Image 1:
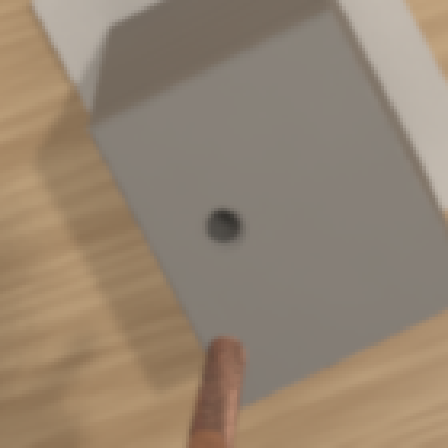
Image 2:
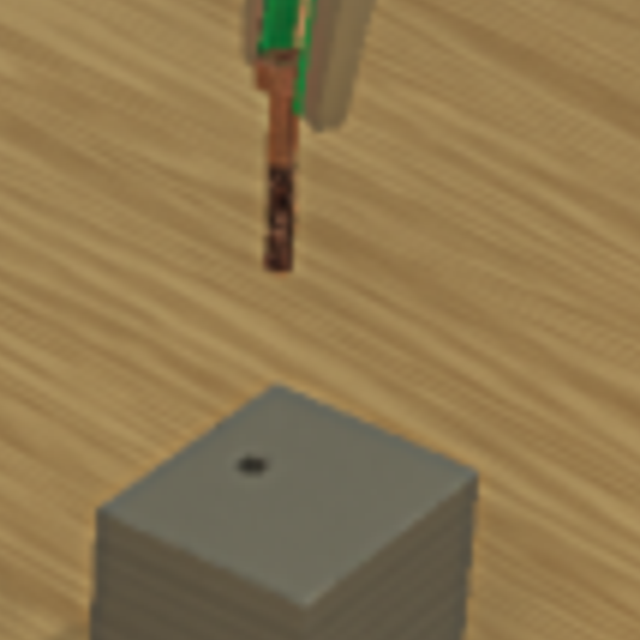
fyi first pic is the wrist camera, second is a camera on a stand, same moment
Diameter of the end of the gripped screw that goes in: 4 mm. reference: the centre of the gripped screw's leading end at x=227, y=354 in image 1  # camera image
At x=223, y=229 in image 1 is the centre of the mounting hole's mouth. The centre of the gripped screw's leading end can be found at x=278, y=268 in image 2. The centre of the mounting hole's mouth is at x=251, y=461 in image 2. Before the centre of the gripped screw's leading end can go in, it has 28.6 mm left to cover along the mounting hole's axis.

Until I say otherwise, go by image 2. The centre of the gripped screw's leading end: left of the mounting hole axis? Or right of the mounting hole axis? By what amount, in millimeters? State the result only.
1.9 mm right

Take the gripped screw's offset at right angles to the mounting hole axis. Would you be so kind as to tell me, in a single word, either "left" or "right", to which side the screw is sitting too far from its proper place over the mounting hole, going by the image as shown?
right

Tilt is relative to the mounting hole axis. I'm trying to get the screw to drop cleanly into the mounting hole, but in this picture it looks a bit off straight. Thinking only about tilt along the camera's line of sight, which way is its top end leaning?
Away from the camera

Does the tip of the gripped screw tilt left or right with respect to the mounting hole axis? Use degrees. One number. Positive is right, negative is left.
2

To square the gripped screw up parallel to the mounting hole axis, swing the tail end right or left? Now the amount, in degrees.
2° right

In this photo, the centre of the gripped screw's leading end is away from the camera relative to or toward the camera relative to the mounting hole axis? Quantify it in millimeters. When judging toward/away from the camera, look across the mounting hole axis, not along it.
1.4 mm away
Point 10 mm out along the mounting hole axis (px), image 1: x=225, y=274
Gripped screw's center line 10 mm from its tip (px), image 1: x=214, y=417
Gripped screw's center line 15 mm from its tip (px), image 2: x=282, y=158
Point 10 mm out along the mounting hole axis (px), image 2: x=255, y=396
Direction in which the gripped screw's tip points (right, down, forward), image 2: [-0.03, 0.94, 0.33]
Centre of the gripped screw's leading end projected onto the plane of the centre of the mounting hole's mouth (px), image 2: x=266, y=456
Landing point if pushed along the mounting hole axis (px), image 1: x=220, y=210

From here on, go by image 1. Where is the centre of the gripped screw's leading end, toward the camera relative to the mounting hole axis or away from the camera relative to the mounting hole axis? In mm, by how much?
2.3 mm toward

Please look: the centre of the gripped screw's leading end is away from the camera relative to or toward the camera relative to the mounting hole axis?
Toward
